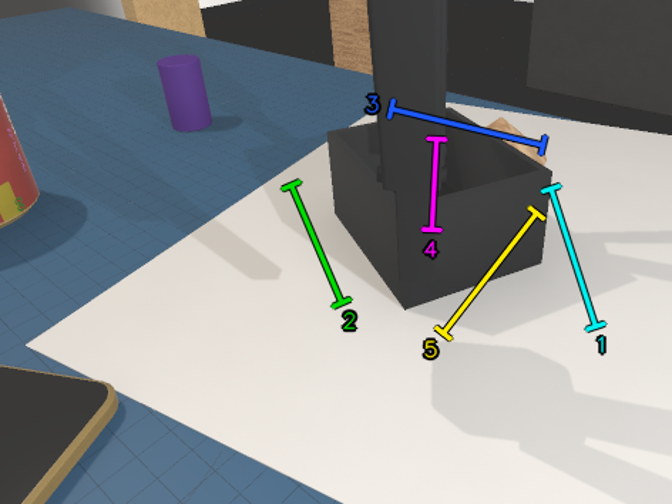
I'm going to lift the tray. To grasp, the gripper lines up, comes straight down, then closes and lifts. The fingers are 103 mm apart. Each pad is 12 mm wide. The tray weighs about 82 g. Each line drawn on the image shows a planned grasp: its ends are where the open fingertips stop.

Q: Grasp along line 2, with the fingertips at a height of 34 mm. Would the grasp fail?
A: Yes
